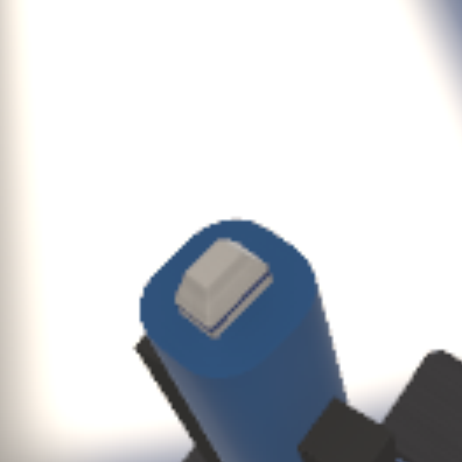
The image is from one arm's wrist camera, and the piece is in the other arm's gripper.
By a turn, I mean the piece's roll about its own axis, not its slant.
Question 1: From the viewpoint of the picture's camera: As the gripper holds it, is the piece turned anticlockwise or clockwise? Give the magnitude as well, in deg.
8° clockwise

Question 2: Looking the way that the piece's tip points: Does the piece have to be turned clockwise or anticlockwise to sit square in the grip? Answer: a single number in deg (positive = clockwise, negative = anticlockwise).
8

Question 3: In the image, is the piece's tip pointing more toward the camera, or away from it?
Toward
